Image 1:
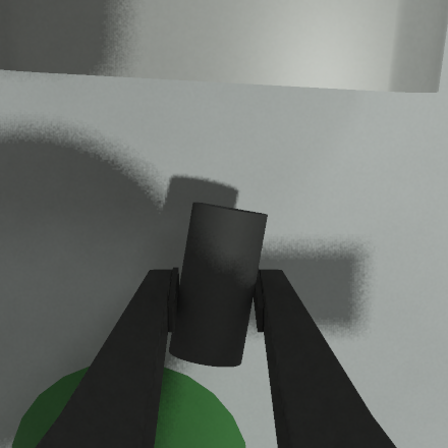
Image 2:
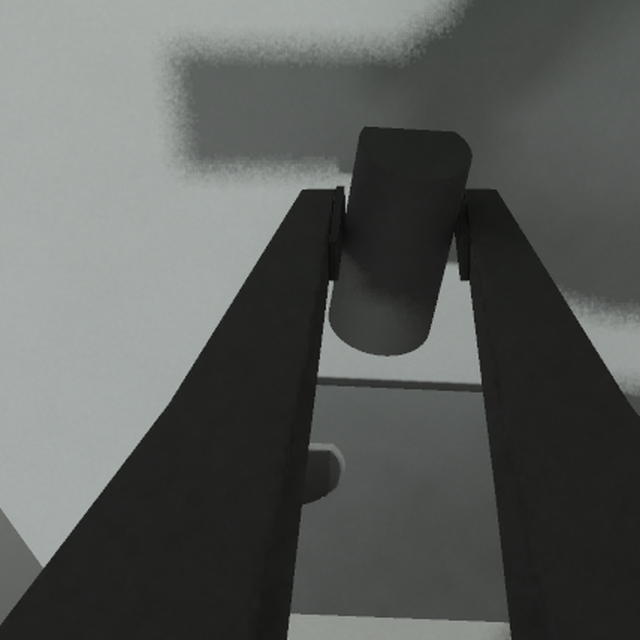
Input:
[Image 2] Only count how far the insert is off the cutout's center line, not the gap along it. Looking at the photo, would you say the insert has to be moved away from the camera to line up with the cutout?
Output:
No
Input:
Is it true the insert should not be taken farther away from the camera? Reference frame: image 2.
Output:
Yes
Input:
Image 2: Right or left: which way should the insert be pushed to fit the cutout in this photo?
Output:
It should be pushed to the left.
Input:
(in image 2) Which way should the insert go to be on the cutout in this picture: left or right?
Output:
left
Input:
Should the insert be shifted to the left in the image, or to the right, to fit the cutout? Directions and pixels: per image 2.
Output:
It should be shifted to the left.
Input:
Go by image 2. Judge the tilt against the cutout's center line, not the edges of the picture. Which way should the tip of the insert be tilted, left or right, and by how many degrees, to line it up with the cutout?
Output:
Right, 6 degrees
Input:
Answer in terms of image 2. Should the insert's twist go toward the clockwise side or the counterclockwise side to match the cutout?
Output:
clockwise
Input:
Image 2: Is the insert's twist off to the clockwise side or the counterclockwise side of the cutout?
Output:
counterclockwise
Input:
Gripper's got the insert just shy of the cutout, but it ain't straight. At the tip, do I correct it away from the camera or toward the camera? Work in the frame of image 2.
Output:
Toward
